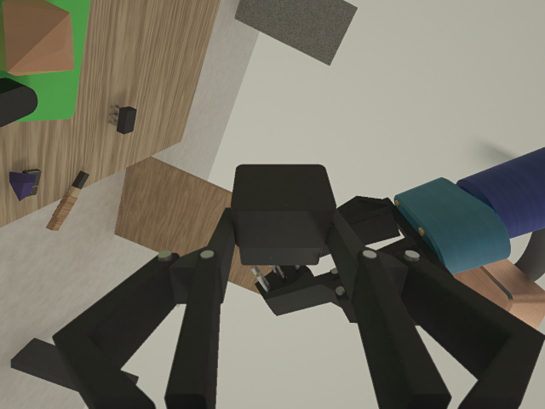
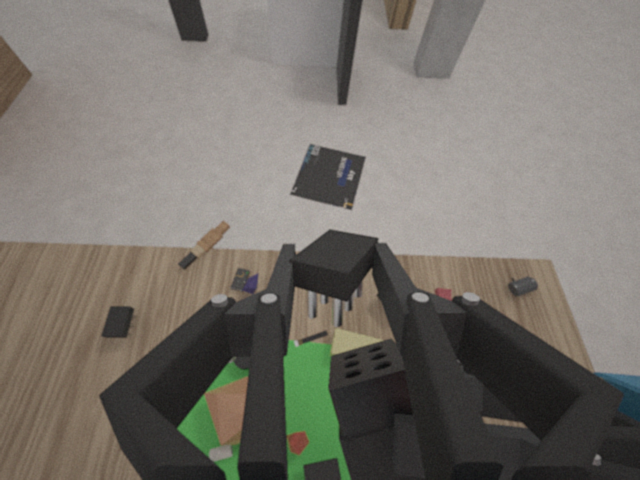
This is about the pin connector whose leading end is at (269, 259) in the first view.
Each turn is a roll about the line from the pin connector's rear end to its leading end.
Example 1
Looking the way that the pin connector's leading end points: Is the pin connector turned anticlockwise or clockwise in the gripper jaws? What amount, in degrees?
28° clockwise
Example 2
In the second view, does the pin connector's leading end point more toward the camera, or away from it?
Away
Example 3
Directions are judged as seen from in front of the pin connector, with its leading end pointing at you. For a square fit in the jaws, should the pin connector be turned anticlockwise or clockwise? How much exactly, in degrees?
28° clockwise
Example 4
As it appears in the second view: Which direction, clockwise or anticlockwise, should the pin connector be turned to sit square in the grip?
Anticlockwise
